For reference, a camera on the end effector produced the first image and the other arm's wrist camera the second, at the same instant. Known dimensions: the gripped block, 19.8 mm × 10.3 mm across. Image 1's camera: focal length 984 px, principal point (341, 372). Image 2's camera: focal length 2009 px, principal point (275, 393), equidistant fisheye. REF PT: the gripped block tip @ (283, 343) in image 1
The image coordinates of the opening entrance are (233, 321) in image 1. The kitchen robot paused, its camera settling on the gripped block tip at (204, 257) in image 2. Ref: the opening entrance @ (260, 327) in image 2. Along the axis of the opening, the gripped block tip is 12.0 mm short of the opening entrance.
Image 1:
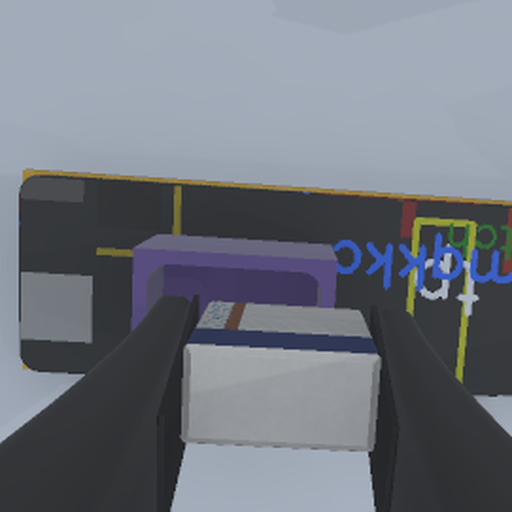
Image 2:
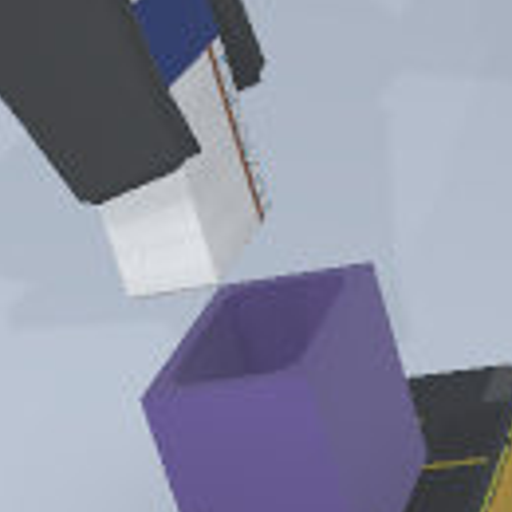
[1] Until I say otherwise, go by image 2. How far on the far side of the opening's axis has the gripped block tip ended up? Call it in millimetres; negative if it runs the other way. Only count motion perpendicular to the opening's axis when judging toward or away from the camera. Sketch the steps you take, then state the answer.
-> Tip at (204, 257), opening at (260, 327)
Gap along the axis ≈ 12.0 mm
Pushed straight in, it lands at (236, 358)
Its miss has a component of 22.0 px to the near side
Scale that way ≈ 3.4 px/mm
Offset = 22.0 / 3.4 = 6.5 mm
=> -6.5
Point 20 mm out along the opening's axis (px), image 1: (223, 347)
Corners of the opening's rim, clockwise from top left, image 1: (147, 262), (322, 273), (316, 377), (144, 368)
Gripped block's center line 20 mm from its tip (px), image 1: (281, 376)
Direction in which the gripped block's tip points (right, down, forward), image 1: [-0.05, -0.21, 0.98]
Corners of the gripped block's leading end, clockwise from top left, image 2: (192, 228), (268, 215), (216, 288), (136, 300)
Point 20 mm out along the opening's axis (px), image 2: (208, 161)
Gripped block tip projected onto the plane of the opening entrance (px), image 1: (284, 327)
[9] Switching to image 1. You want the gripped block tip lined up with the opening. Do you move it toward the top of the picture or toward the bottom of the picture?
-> Up
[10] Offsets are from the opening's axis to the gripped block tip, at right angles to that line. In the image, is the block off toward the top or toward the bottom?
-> Bottom
